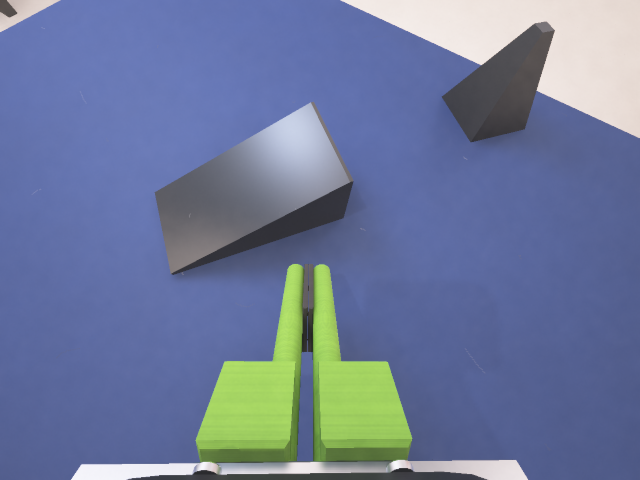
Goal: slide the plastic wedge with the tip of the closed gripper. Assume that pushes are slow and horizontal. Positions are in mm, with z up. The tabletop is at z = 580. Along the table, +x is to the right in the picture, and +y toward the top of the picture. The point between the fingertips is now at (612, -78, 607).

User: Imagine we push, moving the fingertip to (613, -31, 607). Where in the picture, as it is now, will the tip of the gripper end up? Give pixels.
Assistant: (312, 200)

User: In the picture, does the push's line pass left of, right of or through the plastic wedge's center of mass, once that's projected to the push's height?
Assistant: Right of it

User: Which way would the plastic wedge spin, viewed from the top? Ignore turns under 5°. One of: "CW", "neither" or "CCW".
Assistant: CCW

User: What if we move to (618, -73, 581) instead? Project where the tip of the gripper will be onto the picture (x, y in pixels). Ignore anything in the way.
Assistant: (319, 284)

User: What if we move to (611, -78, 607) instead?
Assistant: (307, 281)

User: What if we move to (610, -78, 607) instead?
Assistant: (304, 282)

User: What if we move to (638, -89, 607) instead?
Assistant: (361, 304)

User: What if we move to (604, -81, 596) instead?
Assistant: (295, 291)
